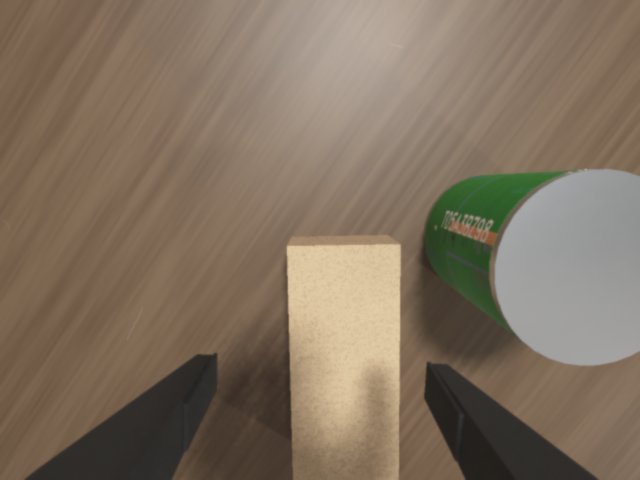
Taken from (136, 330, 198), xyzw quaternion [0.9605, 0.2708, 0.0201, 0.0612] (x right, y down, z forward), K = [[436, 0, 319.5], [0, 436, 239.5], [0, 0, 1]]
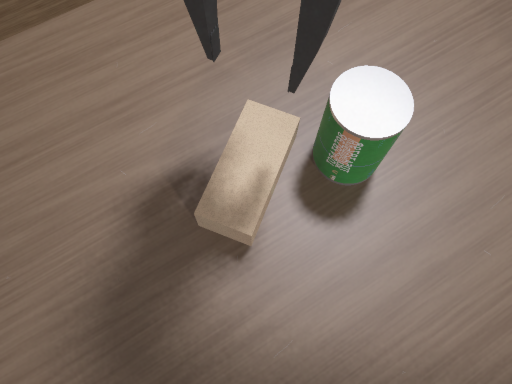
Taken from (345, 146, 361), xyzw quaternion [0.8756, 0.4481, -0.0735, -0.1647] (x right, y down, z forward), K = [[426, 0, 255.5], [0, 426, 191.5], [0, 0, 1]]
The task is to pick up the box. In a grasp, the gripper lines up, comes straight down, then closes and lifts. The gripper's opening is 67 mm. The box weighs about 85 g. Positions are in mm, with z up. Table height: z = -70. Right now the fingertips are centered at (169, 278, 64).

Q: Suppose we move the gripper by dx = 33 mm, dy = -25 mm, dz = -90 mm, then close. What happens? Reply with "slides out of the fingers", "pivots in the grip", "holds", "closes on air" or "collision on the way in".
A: closes on air
